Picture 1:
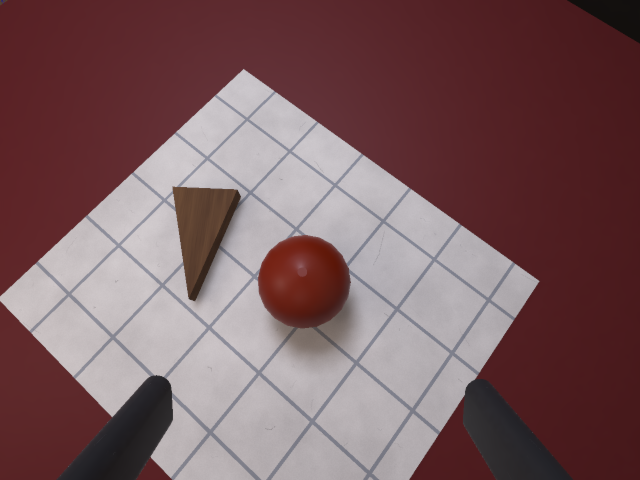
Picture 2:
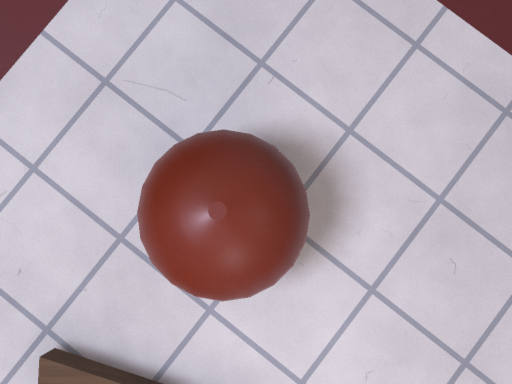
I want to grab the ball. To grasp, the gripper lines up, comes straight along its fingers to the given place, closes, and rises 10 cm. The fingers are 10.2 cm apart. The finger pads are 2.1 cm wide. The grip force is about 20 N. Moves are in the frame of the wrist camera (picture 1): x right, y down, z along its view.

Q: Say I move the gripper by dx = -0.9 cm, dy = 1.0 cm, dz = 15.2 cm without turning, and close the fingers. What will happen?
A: It slips out as the fingers close.

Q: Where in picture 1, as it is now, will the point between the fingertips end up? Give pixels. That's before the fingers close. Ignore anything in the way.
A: (307, 327)

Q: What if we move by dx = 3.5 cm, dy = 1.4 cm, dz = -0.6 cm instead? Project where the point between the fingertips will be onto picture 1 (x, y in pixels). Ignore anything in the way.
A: (421, 450)

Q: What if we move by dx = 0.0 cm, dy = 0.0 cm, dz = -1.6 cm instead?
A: (317, 425)

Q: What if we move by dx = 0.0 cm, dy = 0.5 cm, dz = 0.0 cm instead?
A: (318, 415)

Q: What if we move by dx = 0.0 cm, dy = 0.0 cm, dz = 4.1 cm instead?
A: (318, 362)
